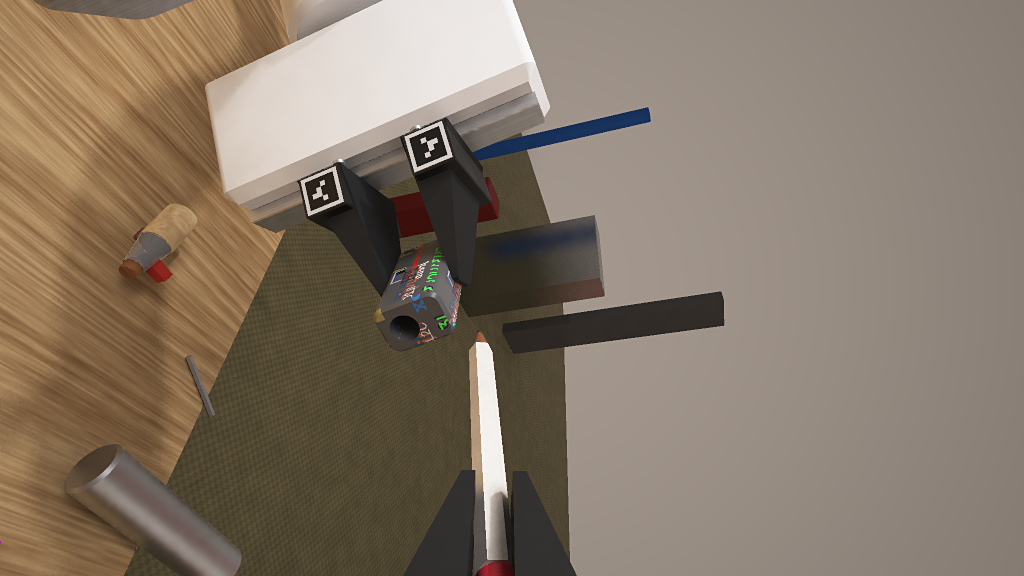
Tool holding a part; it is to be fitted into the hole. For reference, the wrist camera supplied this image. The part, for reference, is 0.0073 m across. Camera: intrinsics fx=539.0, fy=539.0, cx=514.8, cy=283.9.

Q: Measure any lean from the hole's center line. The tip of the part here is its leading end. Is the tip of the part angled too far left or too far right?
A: Too far left
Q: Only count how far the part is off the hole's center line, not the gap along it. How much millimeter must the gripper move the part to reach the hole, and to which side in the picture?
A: 25 mm to the left
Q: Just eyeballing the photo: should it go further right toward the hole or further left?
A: It should go further left.
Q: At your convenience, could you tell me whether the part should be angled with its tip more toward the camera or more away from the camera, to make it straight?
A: Toward
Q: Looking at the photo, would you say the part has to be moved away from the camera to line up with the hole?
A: Yes
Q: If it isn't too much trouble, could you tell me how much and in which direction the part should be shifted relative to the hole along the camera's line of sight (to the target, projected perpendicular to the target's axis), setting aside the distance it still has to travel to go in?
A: 6 mm away from the camera
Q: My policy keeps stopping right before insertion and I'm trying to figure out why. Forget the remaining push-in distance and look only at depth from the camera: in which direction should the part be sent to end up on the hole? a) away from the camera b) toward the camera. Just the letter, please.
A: a
